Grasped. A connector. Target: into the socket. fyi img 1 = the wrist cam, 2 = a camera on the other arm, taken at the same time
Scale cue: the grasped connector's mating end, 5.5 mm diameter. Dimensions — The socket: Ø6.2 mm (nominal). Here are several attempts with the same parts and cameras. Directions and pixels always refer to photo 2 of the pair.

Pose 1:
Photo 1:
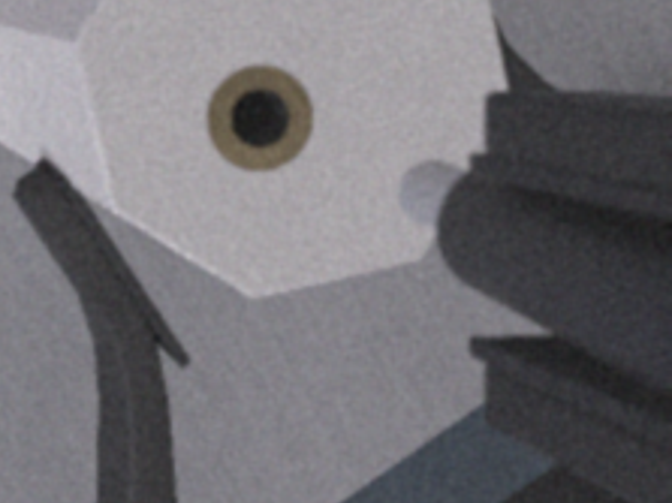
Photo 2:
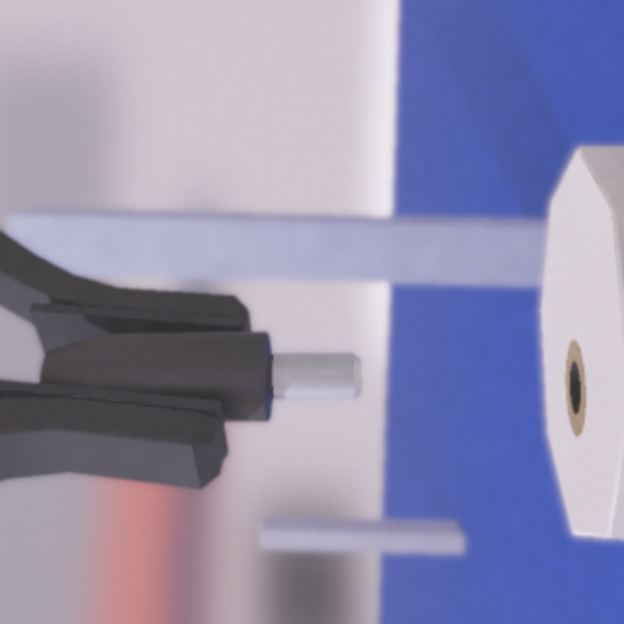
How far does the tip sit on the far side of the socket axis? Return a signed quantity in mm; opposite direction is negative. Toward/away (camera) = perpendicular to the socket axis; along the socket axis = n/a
-4
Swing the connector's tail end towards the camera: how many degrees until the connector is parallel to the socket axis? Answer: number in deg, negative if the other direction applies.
-2

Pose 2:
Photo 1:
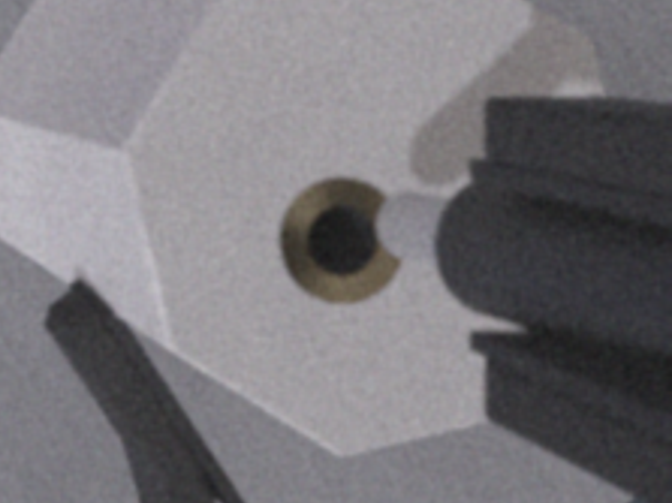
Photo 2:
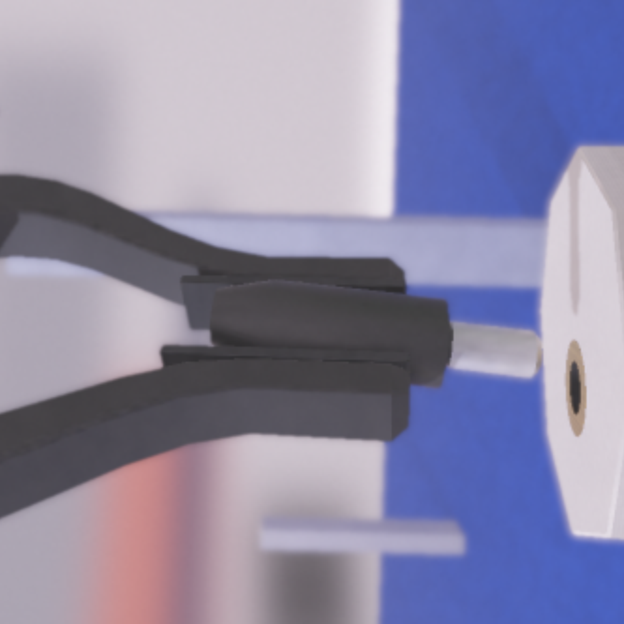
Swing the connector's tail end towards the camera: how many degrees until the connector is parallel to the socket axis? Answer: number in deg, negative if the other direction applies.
-5

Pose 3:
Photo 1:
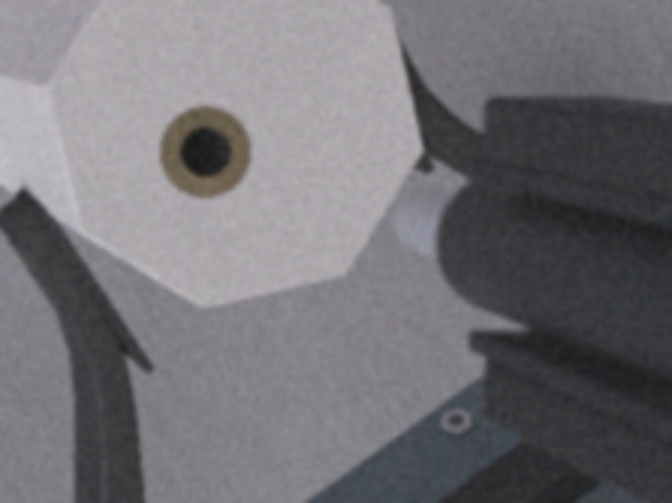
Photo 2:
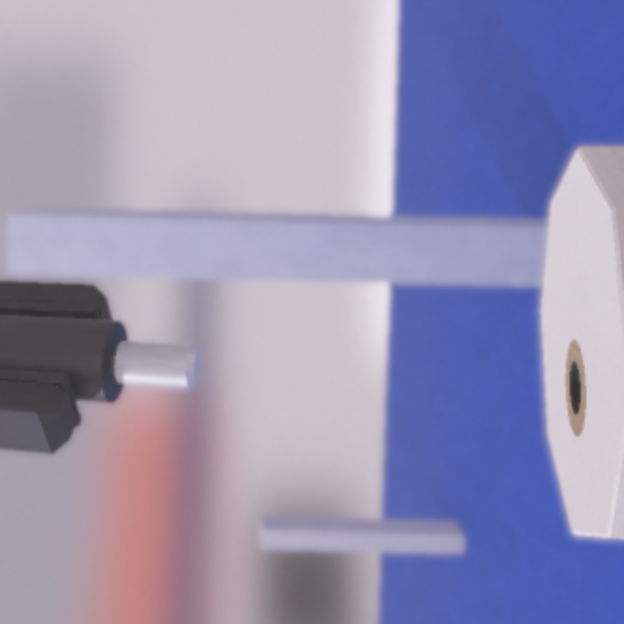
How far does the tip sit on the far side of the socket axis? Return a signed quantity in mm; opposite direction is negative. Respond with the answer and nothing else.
0
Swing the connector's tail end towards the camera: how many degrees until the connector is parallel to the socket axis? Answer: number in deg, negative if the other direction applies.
0

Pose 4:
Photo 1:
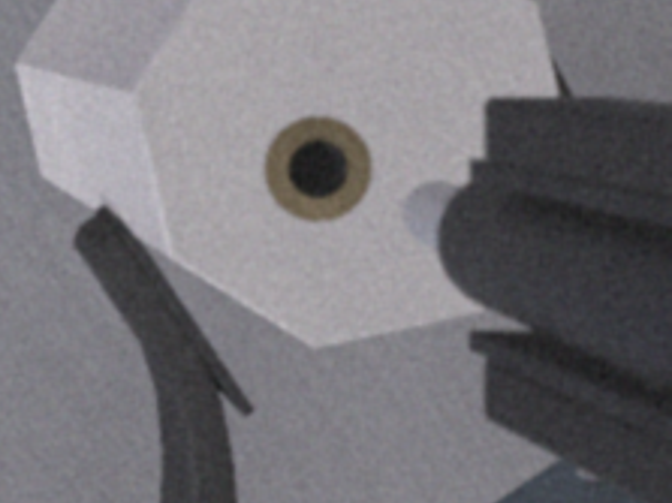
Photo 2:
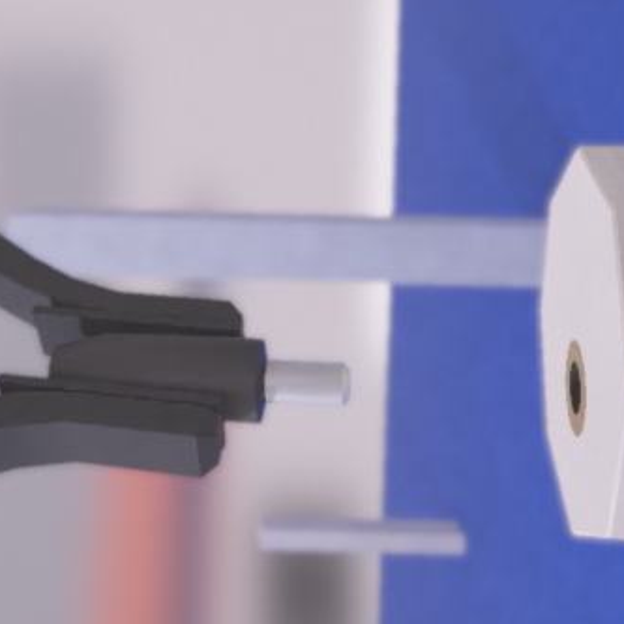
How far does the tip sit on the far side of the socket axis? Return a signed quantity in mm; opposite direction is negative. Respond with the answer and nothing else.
1
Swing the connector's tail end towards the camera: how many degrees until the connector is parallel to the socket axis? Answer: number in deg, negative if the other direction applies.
-1

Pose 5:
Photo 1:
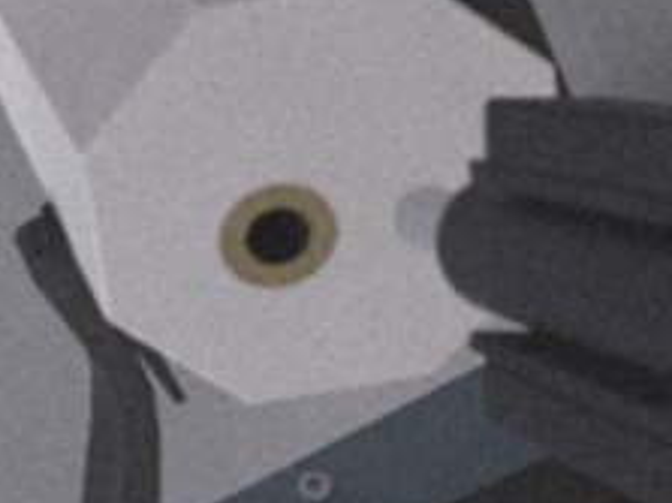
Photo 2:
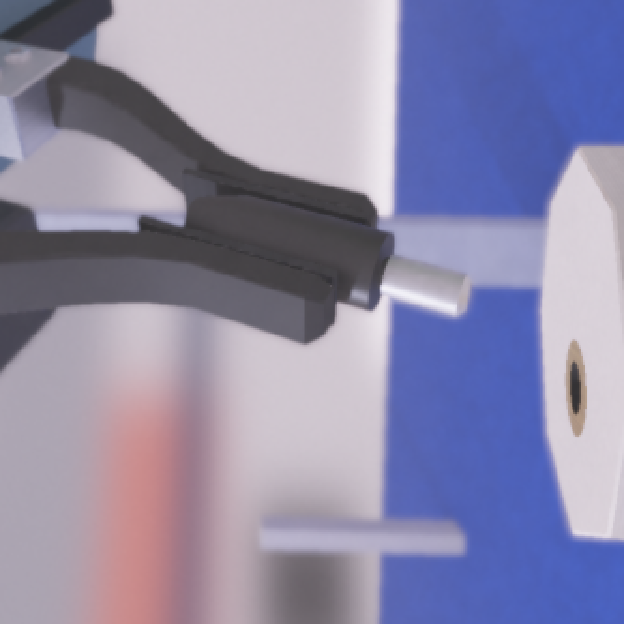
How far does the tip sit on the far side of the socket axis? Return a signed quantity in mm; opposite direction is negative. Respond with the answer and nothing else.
1
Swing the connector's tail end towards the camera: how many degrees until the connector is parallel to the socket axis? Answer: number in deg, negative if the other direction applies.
10
